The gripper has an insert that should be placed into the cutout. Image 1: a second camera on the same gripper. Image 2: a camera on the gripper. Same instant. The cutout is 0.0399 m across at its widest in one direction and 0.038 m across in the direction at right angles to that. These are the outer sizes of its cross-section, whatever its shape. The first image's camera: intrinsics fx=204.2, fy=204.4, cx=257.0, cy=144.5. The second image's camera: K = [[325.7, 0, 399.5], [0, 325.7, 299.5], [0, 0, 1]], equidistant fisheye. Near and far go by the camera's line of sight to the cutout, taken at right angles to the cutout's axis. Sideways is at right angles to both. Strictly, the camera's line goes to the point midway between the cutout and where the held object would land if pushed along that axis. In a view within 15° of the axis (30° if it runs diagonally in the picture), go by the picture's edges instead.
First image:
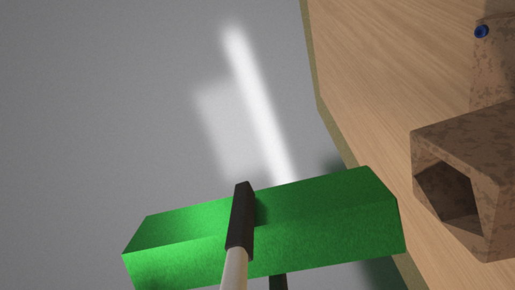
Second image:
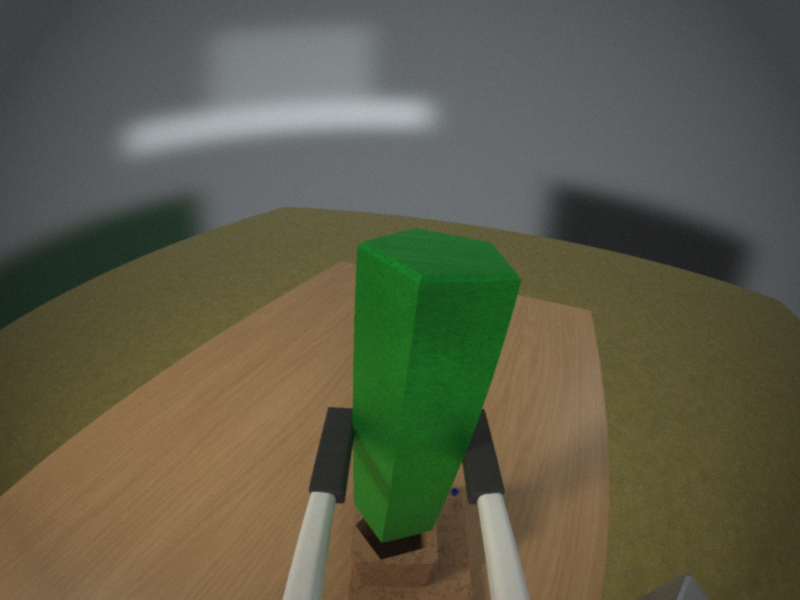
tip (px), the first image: (382, 206)
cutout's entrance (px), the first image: (442, 190)
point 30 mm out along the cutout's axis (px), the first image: (374, 208)
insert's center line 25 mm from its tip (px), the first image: (329, 217)
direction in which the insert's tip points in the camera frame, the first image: [0.96, -0.25, -0.14]
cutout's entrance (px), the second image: (394, 527)
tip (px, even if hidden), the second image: (396, 508)
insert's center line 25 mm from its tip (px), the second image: (401, 483)
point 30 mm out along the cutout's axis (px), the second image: (394, 503)
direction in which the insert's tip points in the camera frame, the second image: [-0.09, 0.89, 0.45]
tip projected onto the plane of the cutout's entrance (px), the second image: (396, 528)
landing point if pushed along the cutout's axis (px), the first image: (444, 190)
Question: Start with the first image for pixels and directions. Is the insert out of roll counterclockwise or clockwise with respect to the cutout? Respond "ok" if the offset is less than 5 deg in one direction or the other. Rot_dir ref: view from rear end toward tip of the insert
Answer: ok
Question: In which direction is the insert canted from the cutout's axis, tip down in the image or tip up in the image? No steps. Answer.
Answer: down
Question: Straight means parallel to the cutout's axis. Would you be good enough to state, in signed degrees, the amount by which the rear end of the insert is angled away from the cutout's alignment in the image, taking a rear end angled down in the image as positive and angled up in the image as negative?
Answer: -3°
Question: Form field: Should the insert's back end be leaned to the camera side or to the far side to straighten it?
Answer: The back end should be leaned 3° to the far side.
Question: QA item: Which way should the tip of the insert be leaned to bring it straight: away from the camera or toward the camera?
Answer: The tip should be leaned 3° toward the camera.
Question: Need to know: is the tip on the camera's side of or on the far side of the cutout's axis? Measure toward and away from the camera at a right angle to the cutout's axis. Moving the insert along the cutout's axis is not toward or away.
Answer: camera's side
